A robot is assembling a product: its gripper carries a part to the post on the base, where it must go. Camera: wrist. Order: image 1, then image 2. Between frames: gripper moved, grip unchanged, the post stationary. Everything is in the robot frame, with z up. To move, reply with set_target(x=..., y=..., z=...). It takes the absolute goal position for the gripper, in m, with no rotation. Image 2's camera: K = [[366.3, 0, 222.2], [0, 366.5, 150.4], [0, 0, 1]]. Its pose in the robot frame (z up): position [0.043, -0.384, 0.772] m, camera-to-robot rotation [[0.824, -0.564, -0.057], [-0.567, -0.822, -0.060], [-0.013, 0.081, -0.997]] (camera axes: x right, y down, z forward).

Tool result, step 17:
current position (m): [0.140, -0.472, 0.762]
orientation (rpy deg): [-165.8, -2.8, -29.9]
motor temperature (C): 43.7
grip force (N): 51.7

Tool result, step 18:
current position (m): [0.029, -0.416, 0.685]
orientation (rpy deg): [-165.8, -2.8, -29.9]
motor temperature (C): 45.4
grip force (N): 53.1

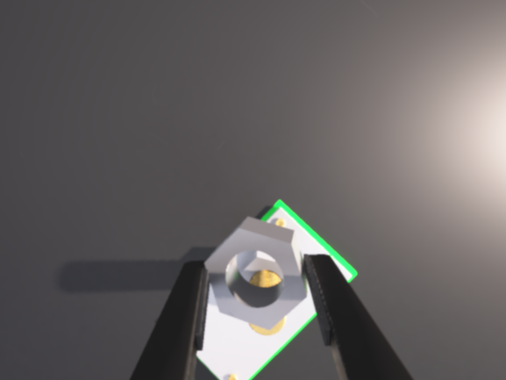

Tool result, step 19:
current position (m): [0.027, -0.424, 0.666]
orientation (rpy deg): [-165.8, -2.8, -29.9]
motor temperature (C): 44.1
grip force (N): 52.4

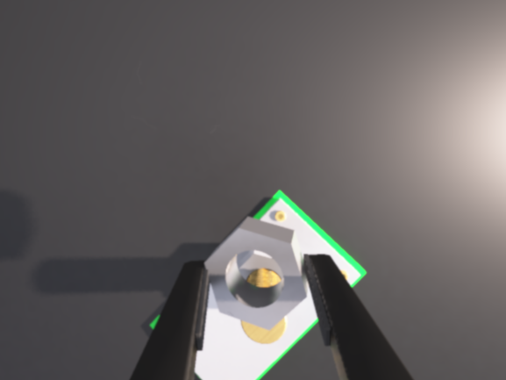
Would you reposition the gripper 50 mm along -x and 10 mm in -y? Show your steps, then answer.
Now at [0.027, -0.424, 0.666]
Move by [-0.050, -0.010, 0.000]
x: 0.027 - 0.050 = -0.023
y: -0.424 - 0.010 = -0.434
z: 0.666 + 0.000 = 0.666
=> set_target(x=-0.023, y=-0.434, z=0.666)
